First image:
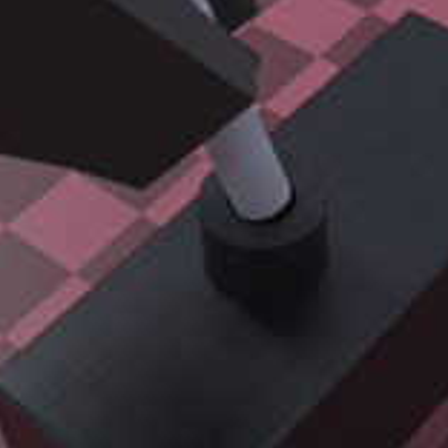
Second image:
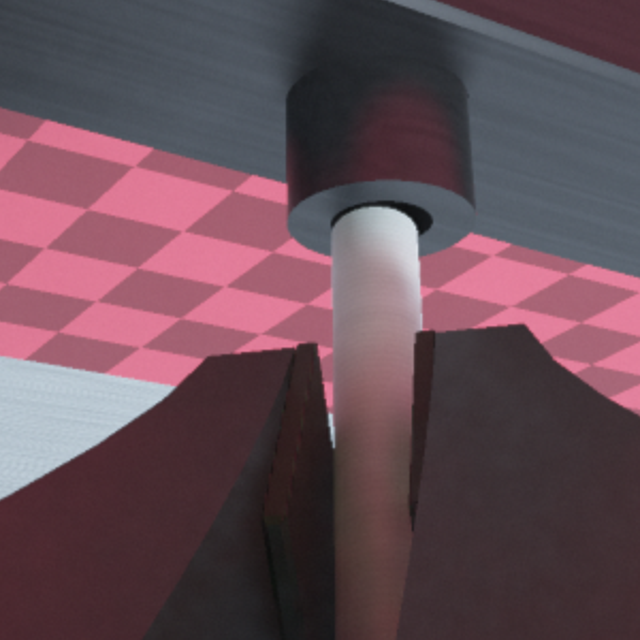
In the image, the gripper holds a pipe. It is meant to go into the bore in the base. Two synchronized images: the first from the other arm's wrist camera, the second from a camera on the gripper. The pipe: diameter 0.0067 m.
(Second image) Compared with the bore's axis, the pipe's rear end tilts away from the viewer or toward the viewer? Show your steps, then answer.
If it were straight, the pipe would be seen about 65° from end-on
It's seen about 50° from end-on
Its rear end leans 65 - 50 = 15° toward the viewer, so its tip points away from the viewer
Answer: toward
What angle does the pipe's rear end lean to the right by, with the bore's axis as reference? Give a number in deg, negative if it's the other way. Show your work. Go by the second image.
Tip at [374, 235]
30 mm back along its center line: [387, 596]
If it were straight, that would be at [389, 639]
The difference has a component of 0.2 px to the left
At about 15.2 px/mm, that's 0.2 / 15.2 = 0.0 mm
Its rear end leans asin(0.0 / 30) = 0° that way
Answer: 0
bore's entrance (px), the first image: [262, 198]
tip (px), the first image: [261, 196]
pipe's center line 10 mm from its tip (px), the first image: [233, 136]
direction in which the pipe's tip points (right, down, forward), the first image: [0.25, 0.72, 0.64]
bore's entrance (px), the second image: [381, 223]
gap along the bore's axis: 1.0 mm
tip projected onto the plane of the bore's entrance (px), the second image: [373, 223]
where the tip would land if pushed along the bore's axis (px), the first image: [262, 202]
